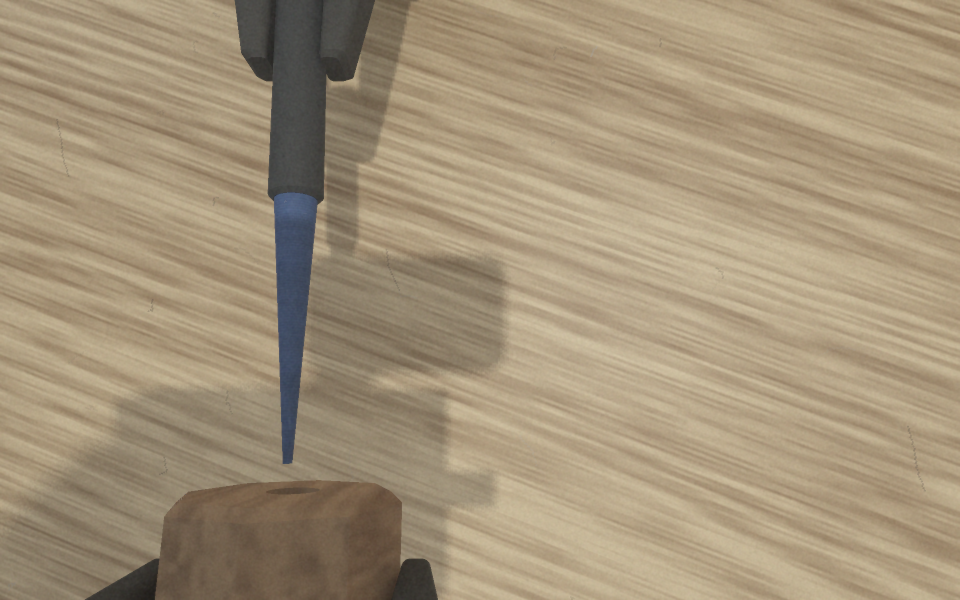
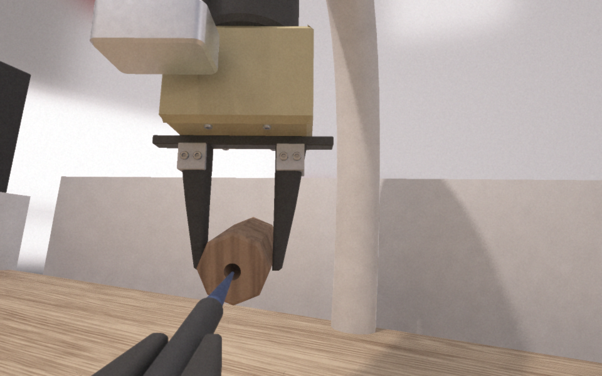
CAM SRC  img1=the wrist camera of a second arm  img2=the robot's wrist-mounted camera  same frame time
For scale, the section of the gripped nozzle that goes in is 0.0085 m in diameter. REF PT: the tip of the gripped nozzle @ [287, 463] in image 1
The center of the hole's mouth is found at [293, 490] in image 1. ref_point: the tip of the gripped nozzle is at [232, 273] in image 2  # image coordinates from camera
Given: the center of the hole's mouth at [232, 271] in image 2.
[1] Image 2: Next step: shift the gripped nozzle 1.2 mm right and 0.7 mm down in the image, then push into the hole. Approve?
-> No. That move goes the wrong way. Swing the gripped nozzle's back end 2° left, pivoting on its tip. Move the gripped nozzle 1.2 mm left and 0.7 mm down in the image. Then guide it straight in.
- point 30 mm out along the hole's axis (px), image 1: [304, 330]
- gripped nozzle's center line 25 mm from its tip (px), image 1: [291, 330]
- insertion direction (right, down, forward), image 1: [0.00, 0.98, -0.21]
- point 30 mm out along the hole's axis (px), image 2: [218, 289]
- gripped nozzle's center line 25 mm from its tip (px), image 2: [223, 288]
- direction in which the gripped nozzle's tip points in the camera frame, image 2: [-0.03, -0.03, 1.00]
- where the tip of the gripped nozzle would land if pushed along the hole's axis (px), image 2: [234, 270]
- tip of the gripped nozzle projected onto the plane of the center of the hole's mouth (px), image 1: [285, 491]
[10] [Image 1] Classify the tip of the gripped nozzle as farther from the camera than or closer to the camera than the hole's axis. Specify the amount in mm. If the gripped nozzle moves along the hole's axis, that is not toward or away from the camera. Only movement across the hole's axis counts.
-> 0.3 mm closer
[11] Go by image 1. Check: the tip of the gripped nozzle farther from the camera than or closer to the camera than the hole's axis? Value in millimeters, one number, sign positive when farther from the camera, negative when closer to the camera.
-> -0.3
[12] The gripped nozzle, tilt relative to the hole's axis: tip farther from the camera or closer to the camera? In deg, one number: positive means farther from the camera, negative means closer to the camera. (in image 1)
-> -1
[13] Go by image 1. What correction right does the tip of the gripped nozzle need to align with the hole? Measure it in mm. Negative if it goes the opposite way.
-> 1.3
